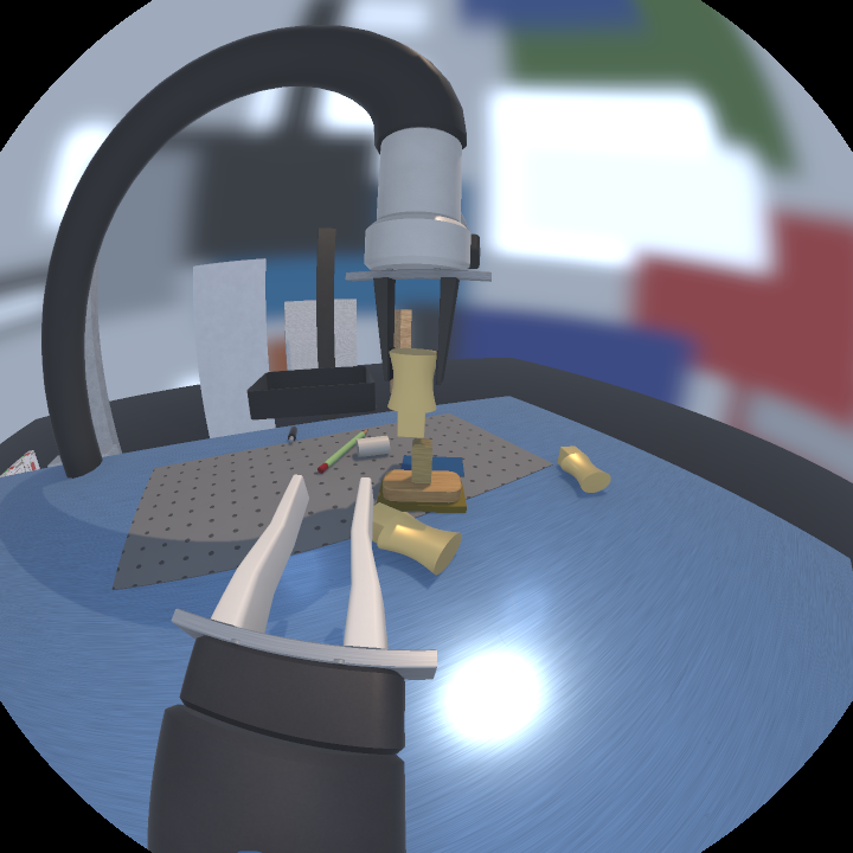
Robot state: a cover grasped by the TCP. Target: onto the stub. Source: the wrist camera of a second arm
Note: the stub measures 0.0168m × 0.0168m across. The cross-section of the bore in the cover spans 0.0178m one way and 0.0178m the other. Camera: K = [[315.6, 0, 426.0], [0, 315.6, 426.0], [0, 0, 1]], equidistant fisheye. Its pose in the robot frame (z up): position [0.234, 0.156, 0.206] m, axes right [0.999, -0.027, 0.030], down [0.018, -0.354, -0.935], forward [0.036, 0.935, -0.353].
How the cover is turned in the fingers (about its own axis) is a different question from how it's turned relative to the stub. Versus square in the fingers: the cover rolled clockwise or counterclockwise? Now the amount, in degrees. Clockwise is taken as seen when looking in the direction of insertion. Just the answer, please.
12 degrees counterclockwise

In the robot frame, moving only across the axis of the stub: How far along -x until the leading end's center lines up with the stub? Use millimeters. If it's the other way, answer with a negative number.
-9.7

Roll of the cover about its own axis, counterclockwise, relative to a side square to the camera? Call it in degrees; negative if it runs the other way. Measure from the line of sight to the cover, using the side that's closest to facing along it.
-1

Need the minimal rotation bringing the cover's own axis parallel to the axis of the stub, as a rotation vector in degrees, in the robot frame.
[-5, -2, 0]

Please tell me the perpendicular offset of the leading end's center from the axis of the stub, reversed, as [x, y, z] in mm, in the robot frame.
[9.7, -0.7, 0.0]

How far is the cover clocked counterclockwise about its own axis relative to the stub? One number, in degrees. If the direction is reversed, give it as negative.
1

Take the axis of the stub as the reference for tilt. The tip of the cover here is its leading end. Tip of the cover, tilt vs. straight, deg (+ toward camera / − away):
-5°

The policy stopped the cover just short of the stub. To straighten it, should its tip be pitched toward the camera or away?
Its tip should be pitched toward the camera.

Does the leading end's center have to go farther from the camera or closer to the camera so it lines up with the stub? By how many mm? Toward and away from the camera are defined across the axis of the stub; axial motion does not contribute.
Unclear from this view: probably between 9.0 mm closer and 2.0 mm farther. A closer look or another angle would help.

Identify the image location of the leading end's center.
[410, 431]

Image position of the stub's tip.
[422, 441]

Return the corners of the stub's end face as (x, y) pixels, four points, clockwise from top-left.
[415, 438], [430, 438], [430, 444], [414, 444]

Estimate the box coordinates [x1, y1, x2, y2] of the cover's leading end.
[396, 425, 424, 438]

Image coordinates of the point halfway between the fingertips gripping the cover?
[414, 381]

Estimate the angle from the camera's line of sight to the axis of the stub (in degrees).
67

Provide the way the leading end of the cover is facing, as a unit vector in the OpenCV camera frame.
[-0.06, 0.90, 0.43]

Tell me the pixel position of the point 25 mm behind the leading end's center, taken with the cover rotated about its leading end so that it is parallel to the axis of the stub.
[411, 402]

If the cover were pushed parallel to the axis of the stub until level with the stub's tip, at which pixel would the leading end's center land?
[410, 440]

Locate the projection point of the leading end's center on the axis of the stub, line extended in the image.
[422, 431]

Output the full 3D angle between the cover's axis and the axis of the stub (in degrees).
5
